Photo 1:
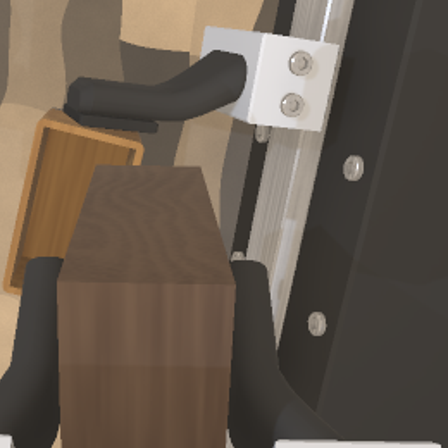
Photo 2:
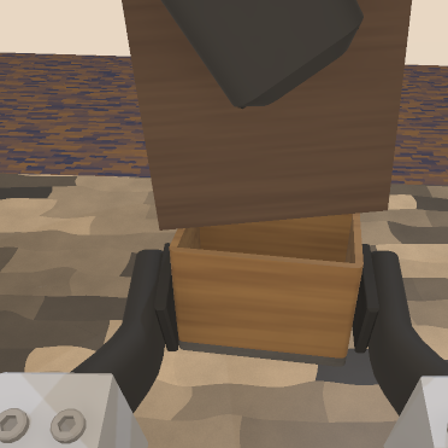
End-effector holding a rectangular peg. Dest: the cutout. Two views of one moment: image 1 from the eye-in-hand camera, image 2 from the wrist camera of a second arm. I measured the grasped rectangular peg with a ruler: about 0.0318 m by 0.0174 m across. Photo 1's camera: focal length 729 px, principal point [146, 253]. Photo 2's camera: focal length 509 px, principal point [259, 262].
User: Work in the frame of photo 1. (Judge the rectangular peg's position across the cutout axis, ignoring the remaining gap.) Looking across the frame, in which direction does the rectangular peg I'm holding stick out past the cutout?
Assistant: To the right.
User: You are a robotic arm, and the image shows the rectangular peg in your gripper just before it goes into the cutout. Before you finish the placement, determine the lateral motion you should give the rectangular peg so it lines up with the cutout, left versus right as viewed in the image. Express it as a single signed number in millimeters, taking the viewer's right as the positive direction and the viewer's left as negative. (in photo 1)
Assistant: -13.7 mm
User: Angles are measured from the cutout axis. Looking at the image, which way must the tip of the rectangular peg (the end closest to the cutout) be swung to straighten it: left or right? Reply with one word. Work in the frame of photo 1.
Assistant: left
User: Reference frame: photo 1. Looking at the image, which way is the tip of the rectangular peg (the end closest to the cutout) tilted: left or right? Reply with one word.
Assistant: right
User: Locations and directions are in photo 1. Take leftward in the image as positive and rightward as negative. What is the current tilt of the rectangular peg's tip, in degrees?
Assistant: -3°
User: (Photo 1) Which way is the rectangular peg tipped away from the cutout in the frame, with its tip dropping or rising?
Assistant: rising
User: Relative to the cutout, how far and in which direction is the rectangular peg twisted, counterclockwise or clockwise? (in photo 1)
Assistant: It's twisted 13° counterclockwise.
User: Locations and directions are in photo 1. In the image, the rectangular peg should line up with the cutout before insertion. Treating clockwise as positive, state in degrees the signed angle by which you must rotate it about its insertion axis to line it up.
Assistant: +13°
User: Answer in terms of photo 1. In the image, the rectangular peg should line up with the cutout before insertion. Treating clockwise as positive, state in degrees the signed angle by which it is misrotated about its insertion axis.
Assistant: -13°
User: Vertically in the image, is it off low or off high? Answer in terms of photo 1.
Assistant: Low
